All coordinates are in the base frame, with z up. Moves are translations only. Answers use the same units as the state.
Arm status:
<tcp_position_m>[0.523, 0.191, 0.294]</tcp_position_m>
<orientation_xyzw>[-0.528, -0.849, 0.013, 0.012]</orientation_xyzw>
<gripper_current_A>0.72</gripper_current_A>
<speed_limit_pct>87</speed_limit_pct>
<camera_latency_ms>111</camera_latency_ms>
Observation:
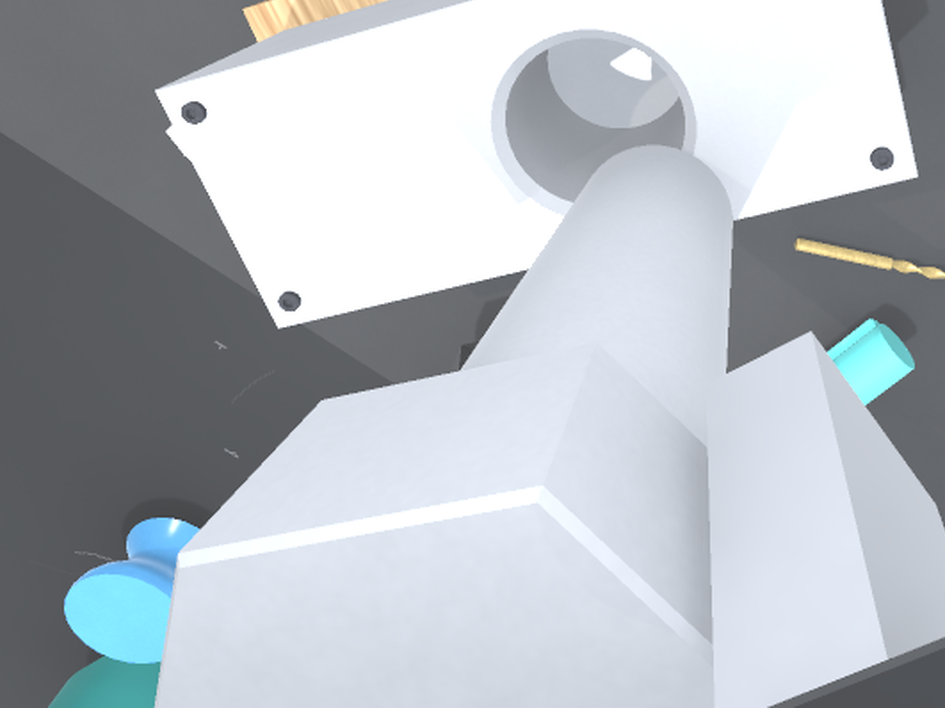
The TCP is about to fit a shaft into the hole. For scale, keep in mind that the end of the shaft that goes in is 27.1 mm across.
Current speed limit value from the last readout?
87%
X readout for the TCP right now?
0.523
